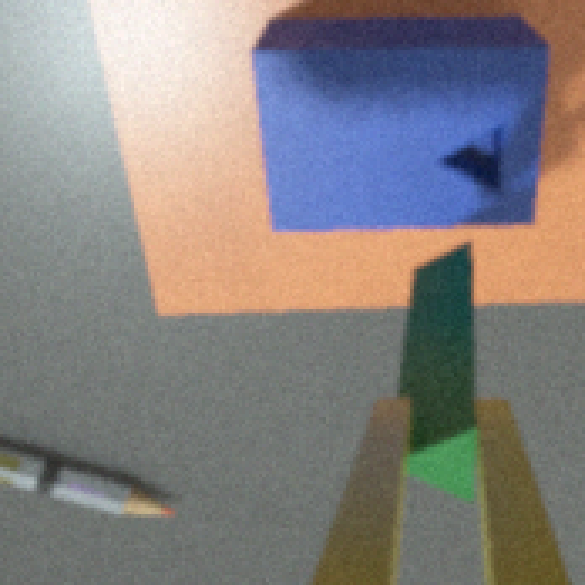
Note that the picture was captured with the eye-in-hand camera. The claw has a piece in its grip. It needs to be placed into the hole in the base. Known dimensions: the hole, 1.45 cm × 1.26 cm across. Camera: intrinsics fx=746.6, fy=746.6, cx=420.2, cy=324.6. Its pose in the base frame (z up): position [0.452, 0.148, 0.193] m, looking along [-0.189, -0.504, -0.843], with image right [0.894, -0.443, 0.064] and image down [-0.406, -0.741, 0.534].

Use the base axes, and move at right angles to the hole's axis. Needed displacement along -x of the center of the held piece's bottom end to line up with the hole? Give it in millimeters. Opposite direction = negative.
-14.6
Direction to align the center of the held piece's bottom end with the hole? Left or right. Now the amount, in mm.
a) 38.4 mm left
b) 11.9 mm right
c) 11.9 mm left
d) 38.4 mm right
b
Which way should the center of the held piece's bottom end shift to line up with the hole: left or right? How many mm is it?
right, 11.9 mm
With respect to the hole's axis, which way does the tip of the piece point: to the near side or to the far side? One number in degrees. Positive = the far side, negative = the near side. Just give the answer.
2
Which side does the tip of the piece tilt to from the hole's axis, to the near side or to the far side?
far side
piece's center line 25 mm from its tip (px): (449, 333)
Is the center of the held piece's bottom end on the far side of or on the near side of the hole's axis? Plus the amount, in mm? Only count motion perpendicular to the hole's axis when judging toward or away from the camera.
far side, 16.5 mm
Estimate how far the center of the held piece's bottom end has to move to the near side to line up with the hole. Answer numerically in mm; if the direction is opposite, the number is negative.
16.5
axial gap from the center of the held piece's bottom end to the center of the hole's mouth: 11.2 mm
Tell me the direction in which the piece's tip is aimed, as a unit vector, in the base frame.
[0.10, -0.05, -0.99]
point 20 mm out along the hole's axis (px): (495, 198)
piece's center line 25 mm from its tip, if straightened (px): (465, 334)
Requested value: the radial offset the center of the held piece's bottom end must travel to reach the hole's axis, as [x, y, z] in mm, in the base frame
[14.6, 14.2, 0.0]
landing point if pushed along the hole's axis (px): (446, 245)
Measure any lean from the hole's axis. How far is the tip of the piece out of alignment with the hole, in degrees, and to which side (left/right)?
6 degrees, right
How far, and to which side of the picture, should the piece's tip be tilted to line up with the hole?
6° to the left
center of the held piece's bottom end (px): (451, 268)
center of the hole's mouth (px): (480, 160)
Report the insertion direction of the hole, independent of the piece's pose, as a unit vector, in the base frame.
[0.00, 0.00, -1.00]
